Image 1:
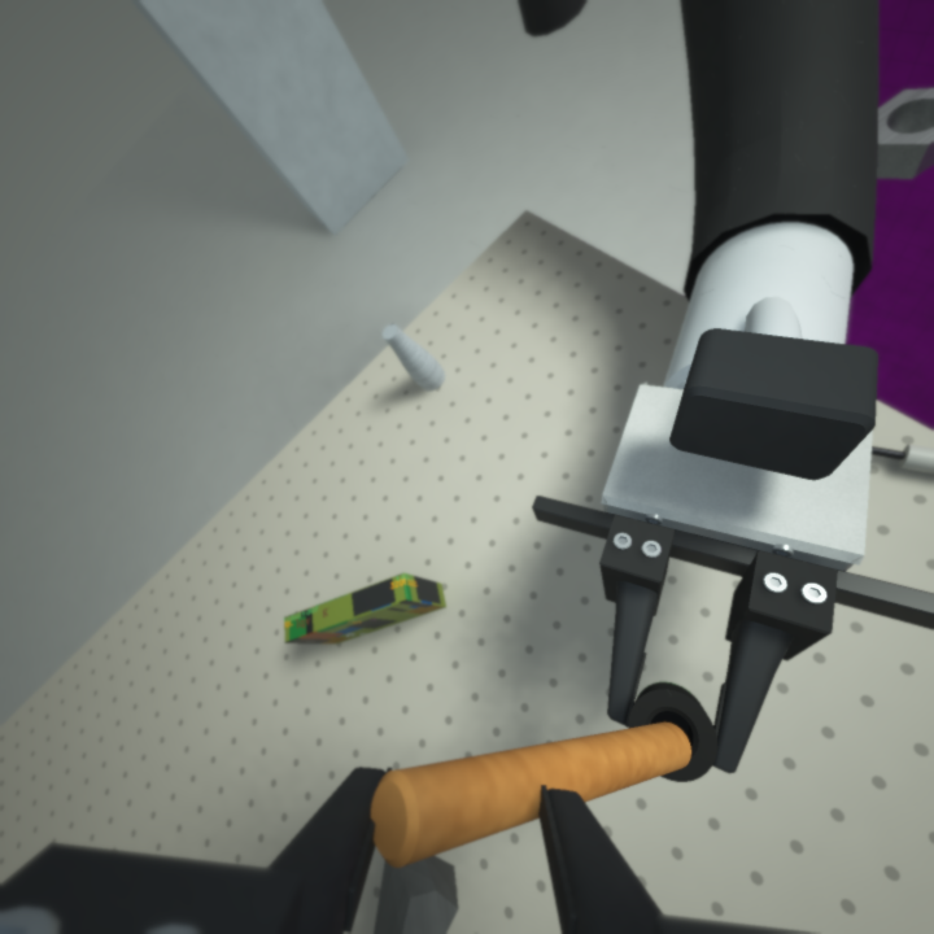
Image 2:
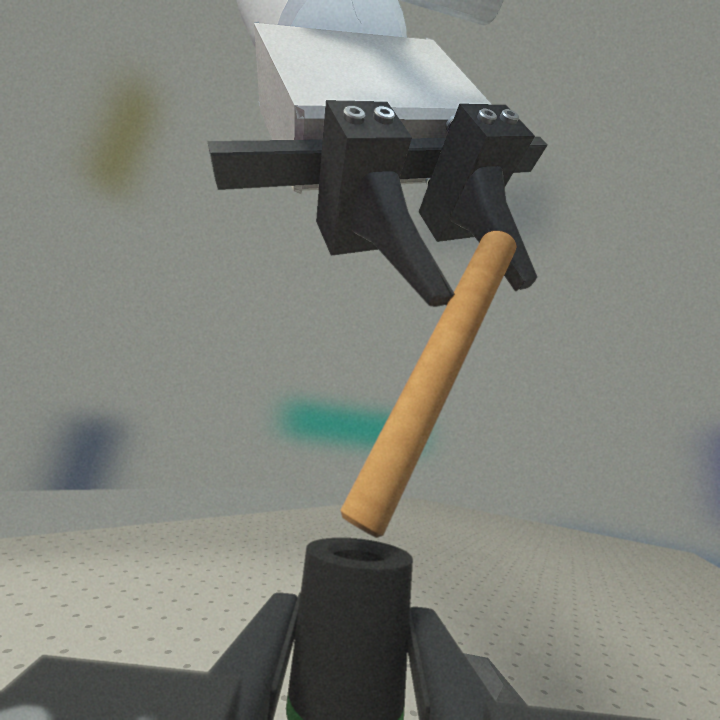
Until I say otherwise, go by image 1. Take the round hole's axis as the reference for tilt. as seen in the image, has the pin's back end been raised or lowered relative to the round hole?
it's been raised.

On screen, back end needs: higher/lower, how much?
Lower, 2°

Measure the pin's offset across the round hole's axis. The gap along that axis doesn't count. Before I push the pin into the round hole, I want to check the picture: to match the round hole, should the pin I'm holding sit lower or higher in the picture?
higher

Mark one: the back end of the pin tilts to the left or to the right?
left
